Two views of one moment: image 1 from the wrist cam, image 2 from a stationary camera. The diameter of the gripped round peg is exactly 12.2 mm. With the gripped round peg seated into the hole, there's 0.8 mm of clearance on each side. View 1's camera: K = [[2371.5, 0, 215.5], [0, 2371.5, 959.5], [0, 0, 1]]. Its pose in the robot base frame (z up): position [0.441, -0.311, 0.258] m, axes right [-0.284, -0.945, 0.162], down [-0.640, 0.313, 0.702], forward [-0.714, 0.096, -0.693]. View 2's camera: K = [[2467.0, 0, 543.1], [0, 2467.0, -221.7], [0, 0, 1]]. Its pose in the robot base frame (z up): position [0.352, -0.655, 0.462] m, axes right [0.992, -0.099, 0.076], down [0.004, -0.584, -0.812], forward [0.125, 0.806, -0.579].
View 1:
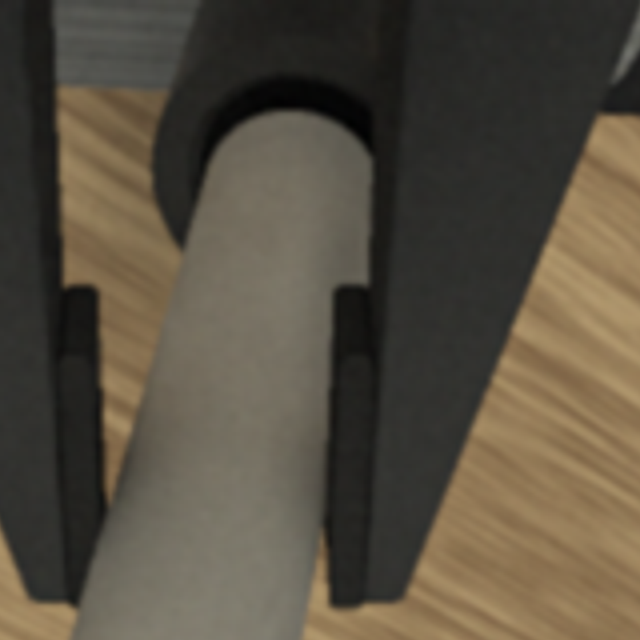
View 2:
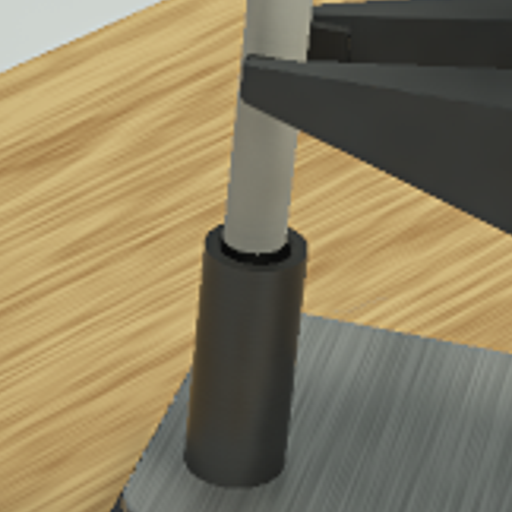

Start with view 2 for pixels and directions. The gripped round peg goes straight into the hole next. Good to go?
Yes. It's lined up and straight, so guide it straight in.

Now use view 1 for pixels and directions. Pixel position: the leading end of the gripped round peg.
(293, 196)

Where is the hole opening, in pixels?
(295, 178)

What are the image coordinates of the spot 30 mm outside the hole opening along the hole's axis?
(237, 417)

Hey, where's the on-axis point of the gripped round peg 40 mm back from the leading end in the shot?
(212, 534)

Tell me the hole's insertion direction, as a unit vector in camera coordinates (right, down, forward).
[0.14, -0.71, 0.69]

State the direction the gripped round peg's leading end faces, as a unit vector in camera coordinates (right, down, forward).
[0.14, -0.70, 0.70]

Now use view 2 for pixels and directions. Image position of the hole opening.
(256, 245)

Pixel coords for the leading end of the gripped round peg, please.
(254, 237)

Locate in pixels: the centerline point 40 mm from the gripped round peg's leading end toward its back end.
(274, 50)

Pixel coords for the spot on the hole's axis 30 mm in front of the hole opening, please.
(270, 105)

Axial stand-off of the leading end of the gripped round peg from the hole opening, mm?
1.6 mm

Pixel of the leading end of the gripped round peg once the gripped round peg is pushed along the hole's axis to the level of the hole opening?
(253, 244)

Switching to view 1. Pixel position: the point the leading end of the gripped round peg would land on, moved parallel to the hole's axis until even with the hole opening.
(295, 185)

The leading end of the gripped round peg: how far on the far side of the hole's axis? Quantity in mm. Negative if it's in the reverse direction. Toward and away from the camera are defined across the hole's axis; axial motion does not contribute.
+0.5
